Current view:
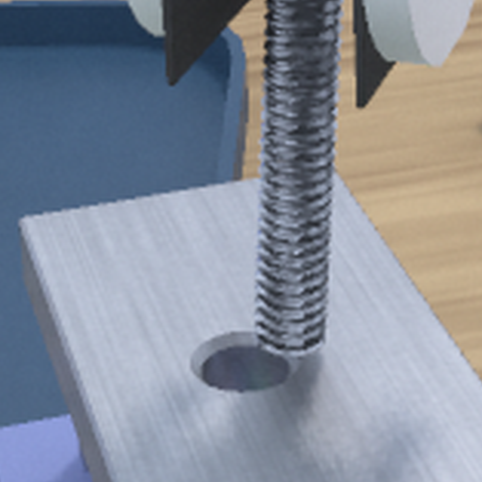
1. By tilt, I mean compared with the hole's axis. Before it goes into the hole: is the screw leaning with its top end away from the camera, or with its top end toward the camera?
toward
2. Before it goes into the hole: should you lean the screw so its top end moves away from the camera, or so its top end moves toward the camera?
away
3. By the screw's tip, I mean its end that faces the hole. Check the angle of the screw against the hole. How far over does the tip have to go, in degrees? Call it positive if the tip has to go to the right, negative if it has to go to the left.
+5°
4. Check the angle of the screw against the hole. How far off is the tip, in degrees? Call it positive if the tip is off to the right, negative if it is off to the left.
-5°
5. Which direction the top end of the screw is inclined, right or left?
It is inclined to the right.
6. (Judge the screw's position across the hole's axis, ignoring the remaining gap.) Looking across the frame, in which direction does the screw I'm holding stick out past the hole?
To the right.
